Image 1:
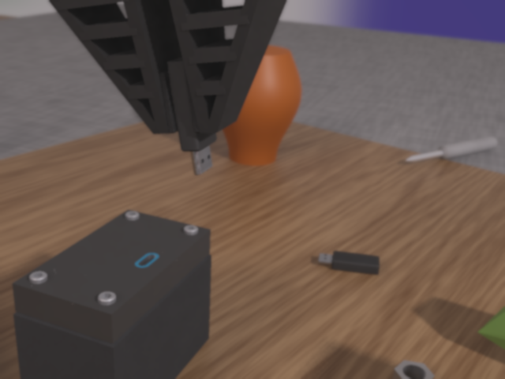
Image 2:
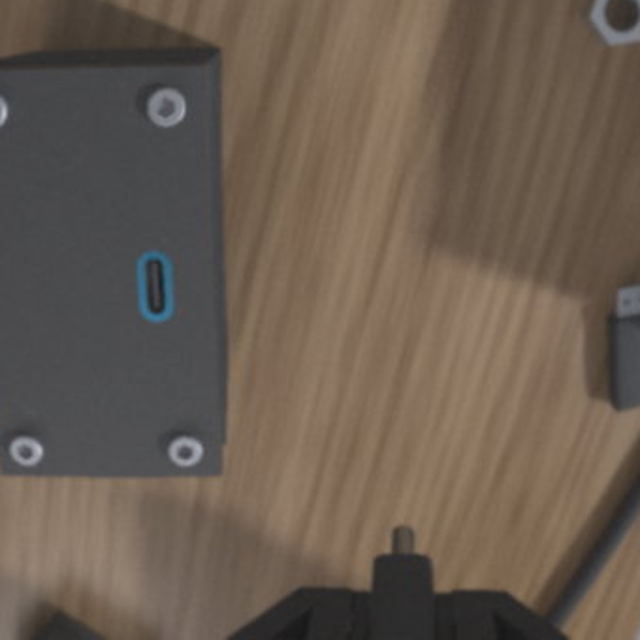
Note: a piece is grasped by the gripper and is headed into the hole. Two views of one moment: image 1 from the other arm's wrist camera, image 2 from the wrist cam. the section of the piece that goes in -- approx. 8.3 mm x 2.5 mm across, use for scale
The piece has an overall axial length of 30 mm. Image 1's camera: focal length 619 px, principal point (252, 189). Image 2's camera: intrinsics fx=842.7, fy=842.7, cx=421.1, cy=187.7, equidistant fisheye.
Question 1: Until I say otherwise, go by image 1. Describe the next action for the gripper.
Tilt the piece's rear end 10° to the right and 5° nearer to the camera, pivoting on its tip. Shift the piece 17 mm to the left and 29 mm further from the camera. Then guide it straight in.
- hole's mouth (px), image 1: (147, 260)
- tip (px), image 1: (203, 170)
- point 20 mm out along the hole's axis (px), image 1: (146, 206)
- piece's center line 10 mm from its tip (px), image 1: (197, 135)
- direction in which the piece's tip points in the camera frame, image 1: [0.12, 0.94, 0.32]
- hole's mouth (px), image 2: (155, 286)
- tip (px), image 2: (402, 553)
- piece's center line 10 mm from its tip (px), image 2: (402, 613)
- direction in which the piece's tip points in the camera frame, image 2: [-0.01, -0.22, 0.98]
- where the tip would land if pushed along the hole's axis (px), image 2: (352, 385)
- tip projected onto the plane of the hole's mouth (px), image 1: (200, 306)
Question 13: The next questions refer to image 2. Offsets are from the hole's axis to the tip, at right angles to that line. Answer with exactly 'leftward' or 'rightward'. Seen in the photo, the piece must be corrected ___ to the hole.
leftward
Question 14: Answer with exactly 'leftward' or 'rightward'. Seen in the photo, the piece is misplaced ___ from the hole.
rightward
